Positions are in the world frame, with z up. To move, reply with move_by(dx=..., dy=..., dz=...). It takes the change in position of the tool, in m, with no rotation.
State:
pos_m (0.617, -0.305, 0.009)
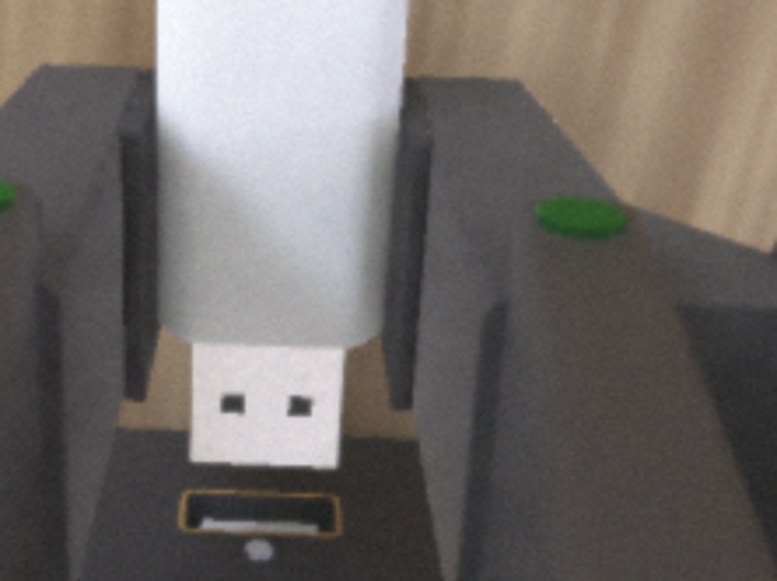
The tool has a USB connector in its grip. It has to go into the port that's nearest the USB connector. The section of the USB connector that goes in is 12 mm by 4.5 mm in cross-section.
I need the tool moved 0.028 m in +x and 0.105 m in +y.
move_by(dx=0.028, dy=0.105, dz=0.000)
